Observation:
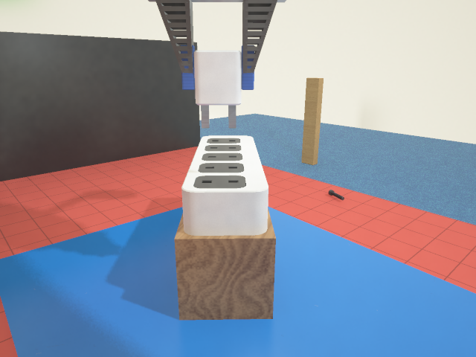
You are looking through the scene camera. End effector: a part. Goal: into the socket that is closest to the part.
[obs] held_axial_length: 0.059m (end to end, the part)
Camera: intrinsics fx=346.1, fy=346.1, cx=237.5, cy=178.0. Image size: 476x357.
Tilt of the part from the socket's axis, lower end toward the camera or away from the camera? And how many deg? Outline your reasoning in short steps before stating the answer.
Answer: If it were straight, the part would be seen about 80° from end-on
It's seen about 80° from end-on
Its top leans 80 - 80 = 0°
Answer: 0°
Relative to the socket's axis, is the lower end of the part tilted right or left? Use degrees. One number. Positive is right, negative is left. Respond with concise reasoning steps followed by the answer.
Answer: Lower end at (219, 127)
50 mm back along its center line: (218, 63)
If it were straight, that would be at (218, 63)
The difference has a component of 0.0 px left
At about 1.29 px/mm, that's 0.0 / 1.29 = 0.0 mm
Its top leans asin(0.0 / 50) = 0° that way
Answer: 0
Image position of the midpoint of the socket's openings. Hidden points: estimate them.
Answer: (220, 181)
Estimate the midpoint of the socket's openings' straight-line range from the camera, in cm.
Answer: 29.0 cm
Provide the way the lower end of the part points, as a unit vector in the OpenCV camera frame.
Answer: [0.00, 0.95, 0.31]
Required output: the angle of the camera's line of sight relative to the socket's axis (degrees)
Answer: 72°
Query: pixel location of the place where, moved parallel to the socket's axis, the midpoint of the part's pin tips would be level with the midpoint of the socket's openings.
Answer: (219, 178)
